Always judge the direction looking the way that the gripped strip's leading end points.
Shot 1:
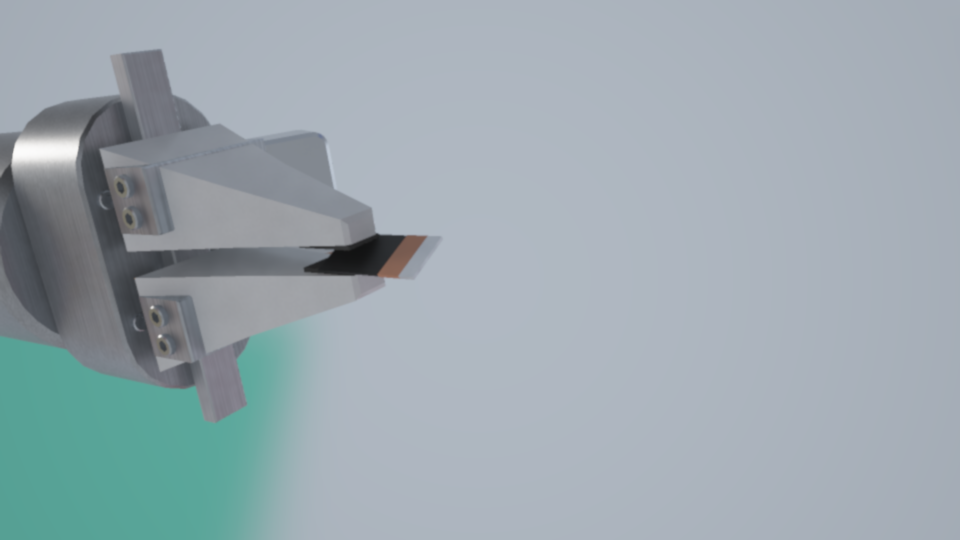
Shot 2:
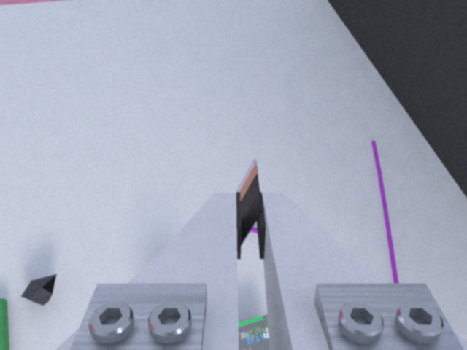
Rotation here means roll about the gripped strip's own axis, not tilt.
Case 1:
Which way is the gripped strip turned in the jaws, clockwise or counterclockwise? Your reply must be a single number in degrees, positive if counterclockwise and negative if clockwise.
-25
